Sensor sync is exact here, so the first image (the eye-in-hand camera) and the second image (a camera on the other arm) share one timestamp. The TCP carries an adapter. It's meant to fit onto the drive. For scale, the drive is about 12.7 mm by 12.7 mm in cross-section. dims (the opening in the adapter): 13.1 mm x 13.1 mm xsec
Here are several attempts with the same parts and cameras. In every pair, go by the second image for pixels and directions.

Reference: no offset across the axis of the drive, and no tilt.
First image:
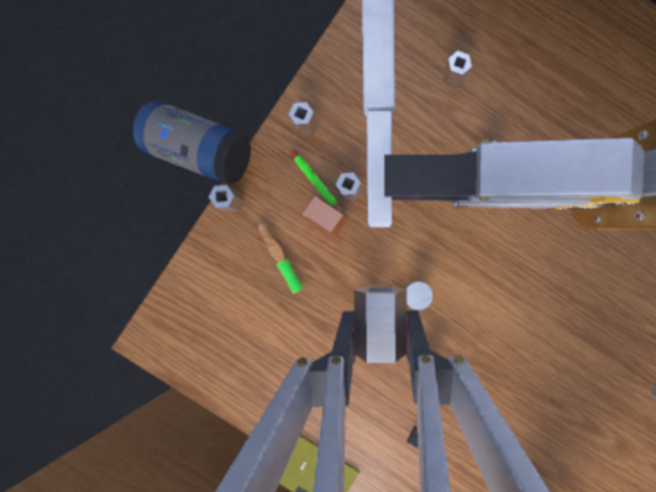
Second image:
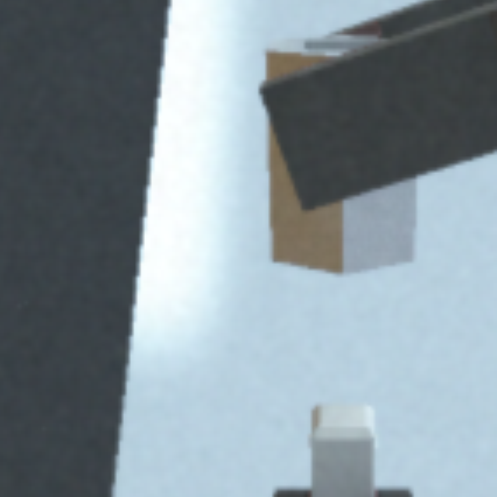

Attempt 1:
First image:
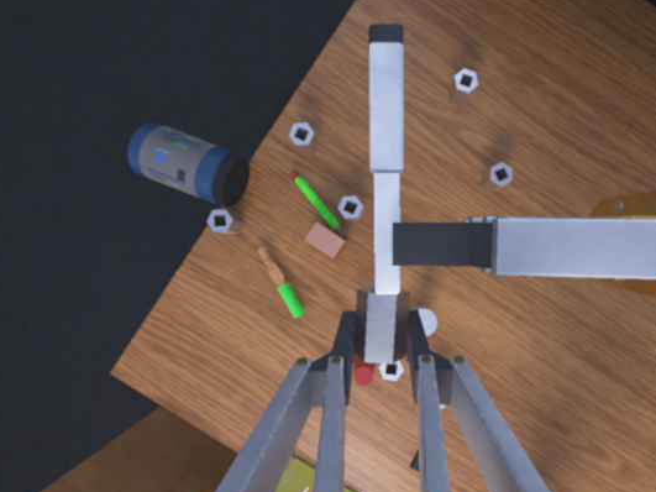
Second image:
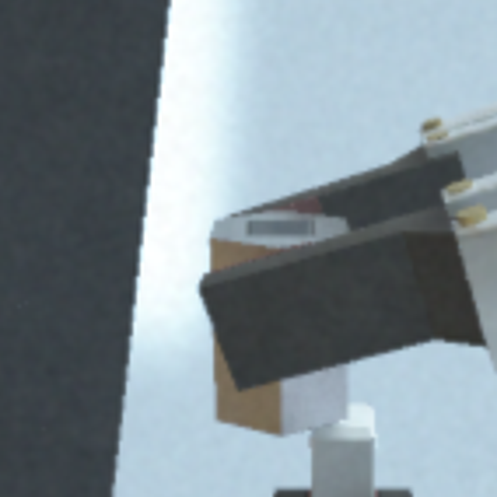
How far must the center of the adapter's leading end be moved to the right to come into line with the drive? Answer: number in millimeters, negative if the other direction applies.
+12.1
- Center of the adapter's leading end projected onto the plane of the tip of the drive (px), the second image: [282, 410]

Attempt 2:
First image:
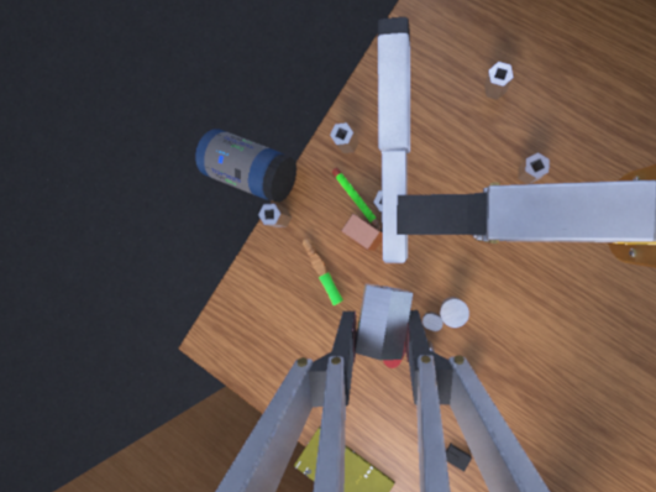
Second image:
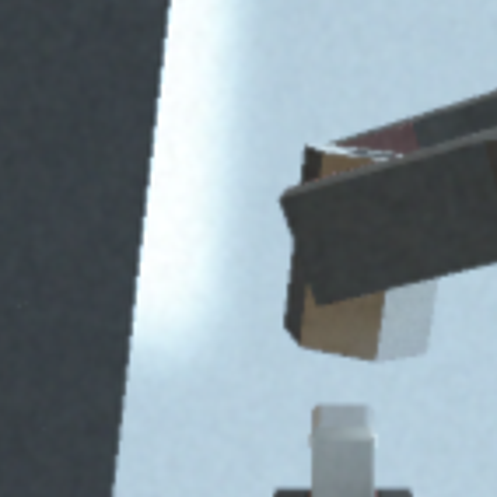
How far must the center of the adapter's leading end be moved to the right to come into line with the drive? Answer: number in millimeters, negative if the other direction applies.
-2.1
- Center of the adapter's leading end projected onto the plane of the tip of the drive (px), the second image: [353, 405]

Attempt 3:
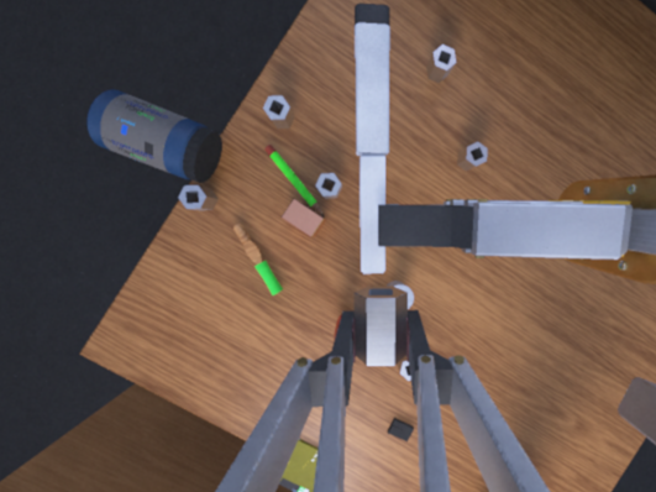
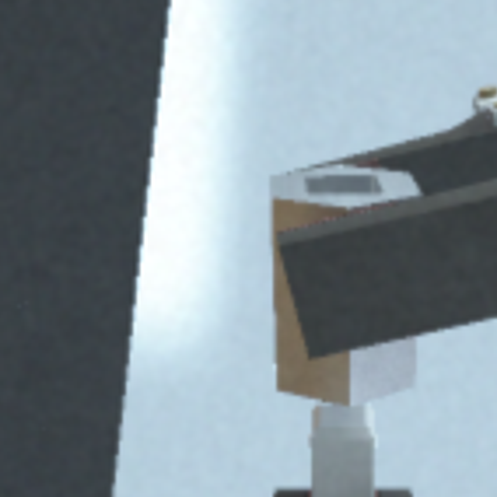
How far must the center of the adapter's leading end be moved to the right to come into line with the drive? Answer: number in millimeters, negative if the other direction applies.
0.0
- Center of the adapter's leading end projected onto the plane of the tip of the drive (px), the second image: [342, 425]

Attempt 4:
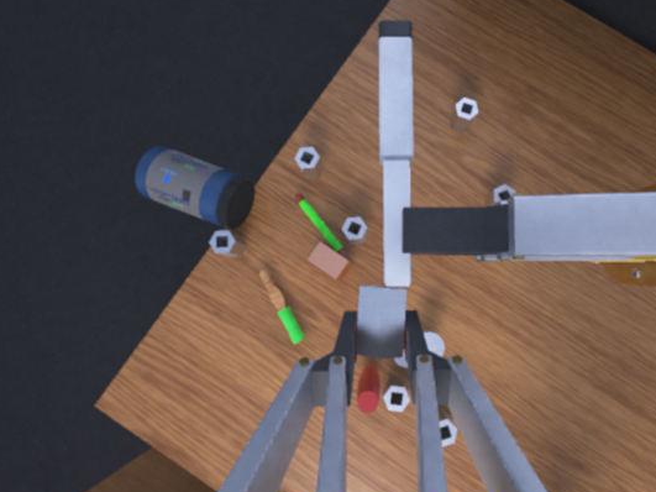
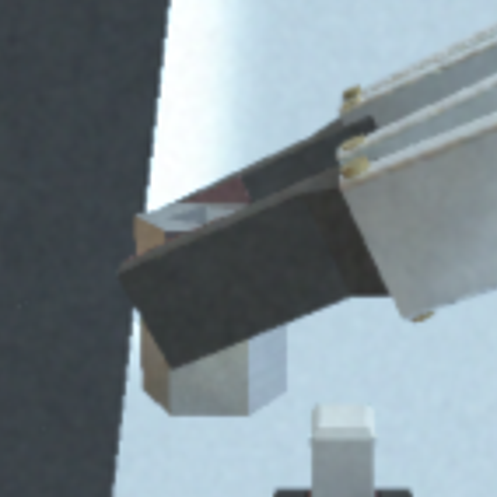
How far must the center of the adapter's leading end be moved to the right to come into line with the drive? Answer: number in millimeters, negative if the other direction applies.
+25.7
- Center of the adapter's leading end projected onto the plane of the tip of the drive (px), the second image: [215, 400]
